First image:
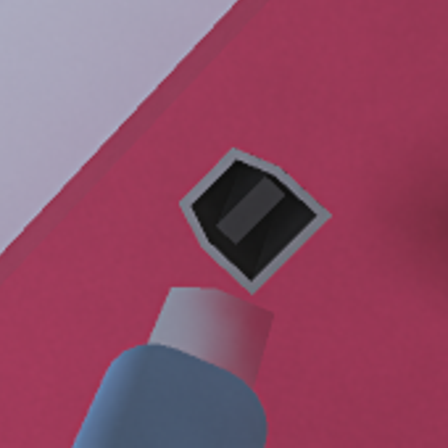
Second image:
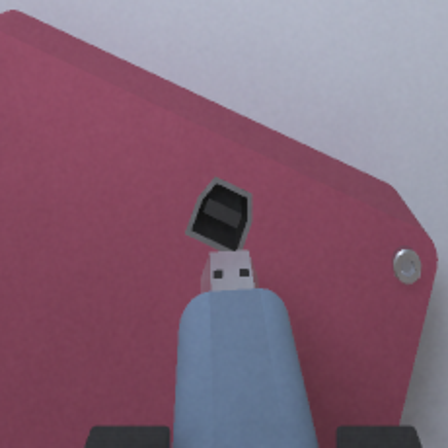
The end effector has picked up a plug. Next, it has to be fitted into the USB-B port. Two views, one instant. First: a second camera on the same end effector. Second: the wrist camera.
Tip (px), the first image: (209,340)
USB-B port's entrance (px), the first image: (248,215)
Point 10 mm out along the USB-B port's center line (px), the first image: (224,279)
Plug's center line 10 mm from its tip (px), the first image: (178,428)
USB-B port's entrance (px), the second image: (222,215)
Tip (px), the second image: (228,281)
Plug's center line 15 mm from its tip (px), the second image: (235,359)
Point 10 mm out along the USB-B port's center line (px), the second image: (223,245)
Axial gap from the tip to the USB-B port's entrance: 0.018 m
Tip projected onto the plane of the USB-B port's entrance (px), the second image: (226,219)
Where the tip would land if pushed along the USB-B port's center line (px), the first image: (256,211)
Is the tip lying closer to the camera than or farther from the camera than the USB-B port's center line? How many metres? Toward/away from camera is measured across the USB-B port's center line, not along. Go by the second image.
0.001 m farther
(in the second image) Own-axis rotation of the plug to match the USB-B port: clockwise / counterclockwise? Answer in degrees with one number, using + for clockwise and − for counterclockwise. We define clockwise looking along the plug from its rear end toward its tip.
23.1
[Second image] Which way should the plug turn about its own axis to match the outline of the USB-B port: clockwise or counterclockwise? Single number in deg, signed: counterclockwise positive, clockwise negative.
-23.1
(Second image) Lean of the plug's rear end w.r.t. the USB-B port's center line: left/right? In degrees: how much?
1.3° right
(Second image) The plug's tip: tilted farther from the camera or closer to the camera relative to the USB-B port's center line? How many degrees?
0.8° closer
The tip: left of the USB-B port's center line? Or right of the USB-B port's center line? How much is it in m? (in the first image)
0.001 m right
